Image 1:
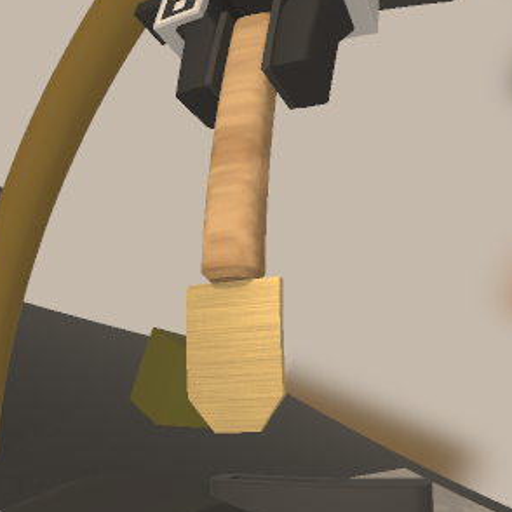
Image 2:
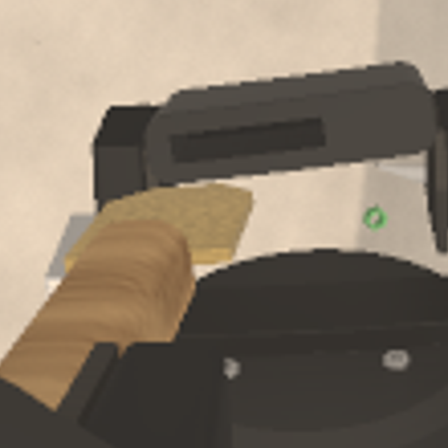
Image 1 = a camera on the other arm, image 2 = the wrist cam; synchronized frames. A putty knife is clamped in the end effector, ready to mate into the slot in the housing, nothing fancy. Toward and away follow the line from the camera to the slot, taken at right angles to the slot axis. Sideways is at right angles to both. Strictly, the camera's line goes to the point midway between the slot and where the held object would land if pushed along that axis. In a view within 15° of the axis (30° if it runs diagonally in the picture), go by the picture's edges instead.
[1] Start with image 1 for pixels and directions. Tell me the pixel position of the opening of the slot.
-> (286, 479)
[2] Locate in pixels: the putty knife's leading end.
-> (237, 432)
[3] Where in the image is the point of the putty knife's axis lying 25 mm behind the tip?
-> (232, 321)
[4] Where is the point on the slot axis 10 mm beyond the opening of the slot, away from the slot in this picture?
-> (285, 436)
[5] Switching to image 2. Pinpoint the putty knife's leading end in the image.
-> (188, 188)
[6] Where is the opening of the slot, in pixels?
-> (247, 141)
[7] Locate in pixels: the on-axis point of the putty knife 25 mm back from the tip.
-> (158, 239)
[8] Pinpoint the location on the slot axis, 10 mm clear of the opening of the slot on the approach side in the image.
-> (242, 154)
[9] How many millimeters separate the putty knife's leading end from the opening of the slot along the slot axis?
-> 11 mm
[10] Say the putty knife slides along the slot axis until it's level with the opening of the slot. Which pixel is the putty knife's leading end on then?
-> (196, 173)
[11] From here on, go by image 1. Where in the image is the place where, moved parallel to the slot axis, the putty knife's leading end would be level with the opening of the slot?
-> (239, 480)
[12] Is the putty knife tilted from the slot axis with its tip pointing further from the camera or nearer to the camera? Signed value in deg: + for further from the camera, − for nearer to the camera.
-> 1.2
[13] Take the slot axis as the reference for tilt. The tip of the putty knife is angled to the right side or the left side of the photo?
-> It is angled to the right side.
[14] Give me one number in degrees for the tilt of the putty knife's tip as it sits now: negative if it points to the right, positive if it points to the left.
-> -3.8°
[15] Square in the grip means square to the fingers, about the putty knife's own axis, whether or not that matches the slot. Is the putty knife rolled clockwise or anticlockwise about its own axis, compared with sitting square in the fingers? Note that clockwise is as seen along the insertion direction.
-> anticlockwise
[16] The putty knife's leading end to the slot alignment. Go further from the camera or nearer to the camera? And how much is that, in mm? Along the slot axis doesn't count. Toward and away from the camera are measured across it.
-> 1 mm further
